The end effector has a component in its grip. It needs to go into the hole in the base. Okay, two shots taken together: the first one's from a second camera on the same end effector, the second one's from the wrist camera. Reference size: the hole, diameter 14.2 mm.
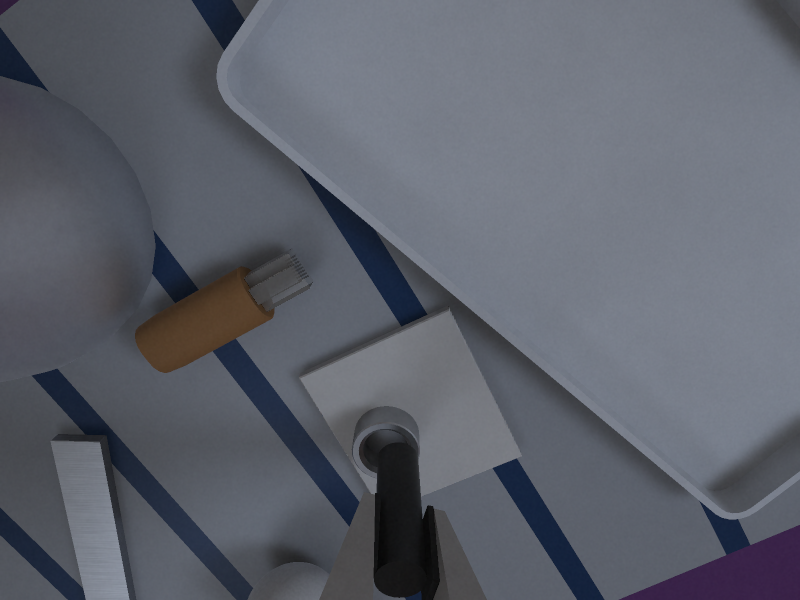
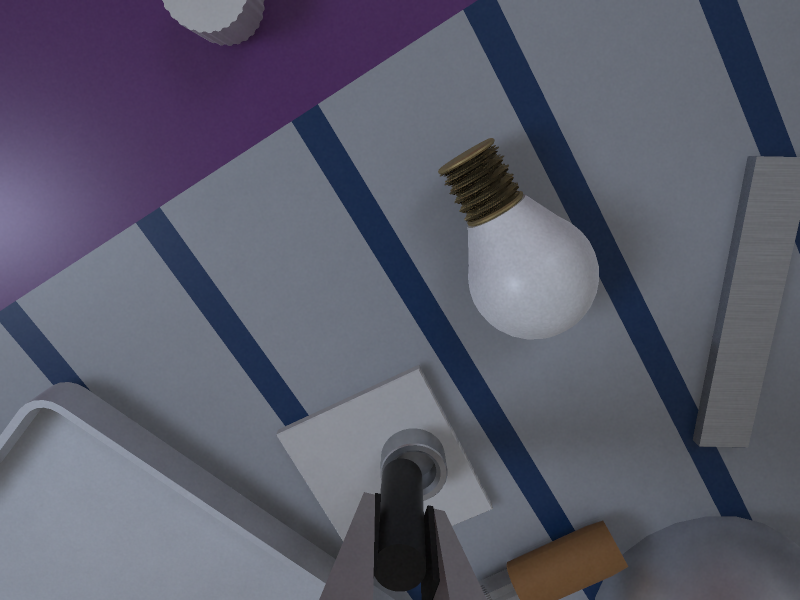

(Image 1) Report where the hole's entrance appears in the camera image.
[385, 452]
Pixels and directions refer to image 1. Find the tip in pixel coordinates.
[397, 458]
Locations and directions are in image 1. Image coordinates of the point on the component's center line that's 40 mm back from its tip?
[400, 574]
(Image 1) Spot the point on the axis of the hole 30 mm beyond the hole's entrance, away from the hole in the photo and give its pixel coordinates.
[381, 522]
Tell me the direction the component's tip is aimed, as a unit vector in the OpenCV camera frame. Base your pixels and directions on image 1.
[-0.02, -0.41, 0.91]
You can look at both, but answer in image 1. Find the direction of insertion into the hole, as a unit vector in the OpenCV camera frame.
[0.01, -0.33, 0.94]
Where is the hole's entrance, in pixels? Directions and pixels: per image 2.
[413, 474]
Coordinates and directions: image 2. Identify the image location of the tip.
[402, 477]
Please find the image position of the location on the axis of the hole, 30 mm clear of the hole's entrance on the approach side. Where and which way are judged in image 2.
[417, 541]
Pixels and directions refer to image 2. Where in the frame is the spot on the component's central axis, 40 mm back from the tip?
[399, 564]
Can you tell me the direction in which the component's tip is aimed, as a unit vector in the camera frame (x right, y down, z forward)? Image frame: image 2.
[0.02, -0.18, 0.98]
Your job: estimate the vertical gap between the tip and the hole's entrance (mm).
2 mm
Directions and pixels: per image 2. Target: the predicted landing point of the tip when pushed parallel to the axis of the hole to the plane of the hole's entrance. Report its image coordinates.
[402, 472]
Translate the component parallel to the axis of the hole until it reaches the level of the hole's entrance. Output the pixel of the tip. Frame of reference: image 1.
[397, 453]
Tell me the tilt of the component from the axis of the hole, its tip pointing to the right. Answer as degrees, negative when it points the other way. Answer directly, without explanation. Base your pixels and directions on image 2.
+1.3
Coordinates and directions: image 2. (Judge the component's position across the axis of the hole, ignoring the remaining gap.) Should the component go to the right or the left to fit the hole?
It should go to the right.
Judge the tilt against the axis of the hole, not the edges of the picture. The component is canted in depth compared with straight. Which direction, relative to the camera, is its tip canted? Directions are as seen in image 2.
Away from the camera
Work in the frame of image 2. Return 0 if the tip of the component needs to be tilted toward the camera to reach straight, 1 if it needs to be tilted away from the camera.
0
